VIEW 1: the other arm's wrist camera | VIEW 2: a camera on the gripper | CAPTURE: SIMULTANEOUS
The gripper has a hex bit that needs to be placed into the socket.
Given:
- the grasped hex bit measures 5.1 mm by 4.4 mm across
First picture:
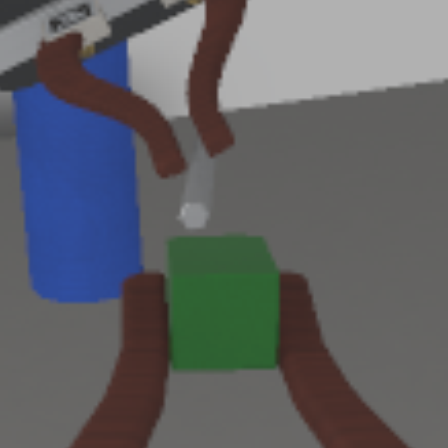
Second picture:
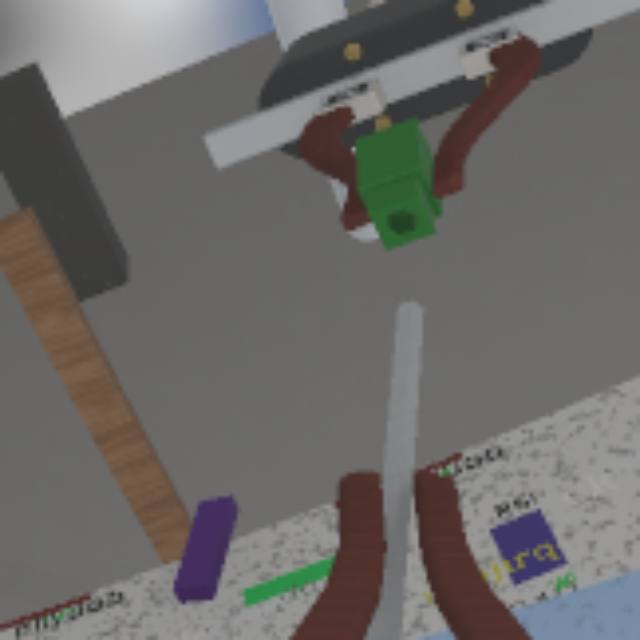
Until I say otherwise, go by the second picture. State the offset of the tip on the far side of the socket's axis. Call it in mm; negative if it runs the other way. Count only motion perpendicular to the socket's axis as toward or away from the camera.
-1
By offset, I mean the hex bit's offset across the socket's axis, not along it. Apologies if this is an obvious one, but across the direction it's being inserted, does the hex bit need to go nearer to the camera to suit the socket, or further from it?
further
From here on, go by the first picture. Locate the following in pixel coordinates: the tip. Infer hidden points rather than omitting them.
(194, 216)
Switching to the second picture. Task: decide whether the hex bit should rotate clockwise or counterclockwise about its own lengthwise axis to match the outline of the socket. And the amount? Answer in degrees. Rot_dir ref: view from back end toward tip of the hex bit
Unclear from this view: somewhere between 15 degrees clockwise and 14 degrees counterclockwise. A closer look or another angle would help.
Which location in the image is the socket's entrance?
(402, 223)
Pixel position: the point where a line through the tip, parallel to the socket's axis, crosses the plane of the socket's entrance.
(403, 218)
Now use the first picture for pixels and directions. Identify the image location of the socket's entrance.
(210, 267)
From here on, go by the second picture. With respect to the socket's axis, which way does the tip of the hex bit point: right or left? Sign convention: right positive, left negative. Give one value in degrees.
+5
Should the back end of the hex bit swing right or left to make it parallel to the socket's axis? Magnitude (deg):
right, 5 degrees
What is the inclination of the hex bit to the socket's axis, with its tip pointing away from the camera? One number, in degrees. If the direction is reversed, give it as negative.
-1
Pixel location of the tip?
(409, 311)
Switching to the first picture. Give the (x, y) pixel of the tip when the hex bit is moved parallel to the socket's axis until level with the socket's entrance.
(206, 260)
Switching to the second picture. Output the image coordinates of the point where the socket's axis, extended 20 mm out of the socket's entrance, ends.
(406, 286)
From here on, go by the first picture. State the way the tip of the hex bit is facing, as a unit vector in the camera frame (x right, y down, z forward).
[-0.09, 0.06, -0.99]
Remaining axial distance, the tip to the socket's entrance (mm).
28 mm
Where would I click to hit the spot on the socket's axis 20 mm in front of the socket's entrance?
(201, 234)
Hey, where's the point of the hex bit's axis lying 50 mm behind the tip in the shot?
(203, 160)
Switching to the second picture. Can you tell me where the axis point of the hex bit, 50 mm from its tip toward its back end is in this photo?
(391, 538)
